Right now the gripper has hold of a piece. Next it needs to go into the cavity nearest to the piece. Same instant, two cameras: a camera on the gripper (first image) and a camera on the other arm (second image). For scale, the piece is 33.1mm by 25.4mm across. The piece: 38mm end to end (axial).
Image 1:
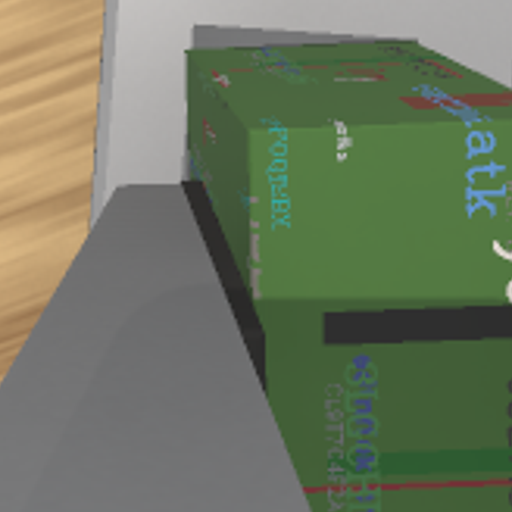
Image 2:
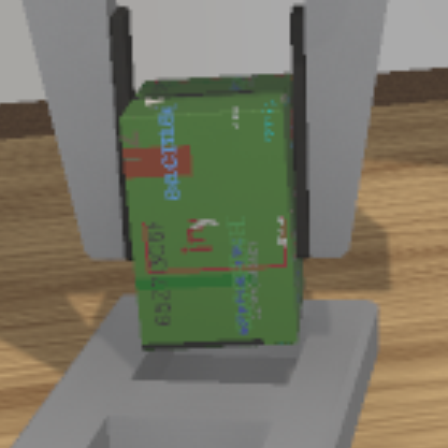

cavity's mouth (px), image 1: (293, 173)
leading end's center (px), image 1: (300, 187)
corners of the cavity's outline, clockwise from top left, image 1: (193, 24), (418, 39), (393, 322), (172, 304)
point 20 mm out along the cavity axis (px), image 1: (331, 223)
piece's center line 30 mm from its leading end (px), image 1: (380, 287)
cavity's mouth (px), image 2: (227, 346)
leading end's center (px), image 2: (227, 317)
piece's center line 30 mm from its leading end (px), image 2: (213, 144)
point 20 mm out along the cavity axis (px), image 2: (222, 235)
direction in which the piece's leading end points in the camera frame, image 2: [0.05, 0.93, 0.36]
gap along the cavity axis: 5.3 mm
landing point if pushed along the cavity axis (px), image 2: (228, 346)
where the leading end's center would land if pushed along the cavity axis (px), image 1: (291, 175)
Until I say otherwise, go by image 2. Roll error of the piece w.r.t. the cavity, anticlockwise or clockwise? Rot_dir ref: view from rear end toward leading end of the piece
anticlockwise
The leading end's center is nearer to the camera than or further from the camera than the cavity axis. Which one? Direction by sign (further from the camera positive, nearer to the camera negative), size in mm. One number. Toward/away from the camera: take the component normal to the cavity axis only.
0.2
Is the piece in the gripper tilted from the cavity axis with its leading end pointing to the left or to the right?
right
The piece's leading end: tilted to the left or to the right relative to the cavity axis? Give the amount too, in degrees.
right, 2.1°
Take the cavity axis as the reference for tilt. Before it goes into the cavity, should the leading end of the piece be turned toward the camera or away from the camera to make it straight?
away
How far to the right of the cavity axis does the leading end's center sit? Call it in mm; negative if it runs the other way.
0.3
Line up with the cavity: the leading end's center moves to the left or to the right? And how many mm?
left, 0.3 mm
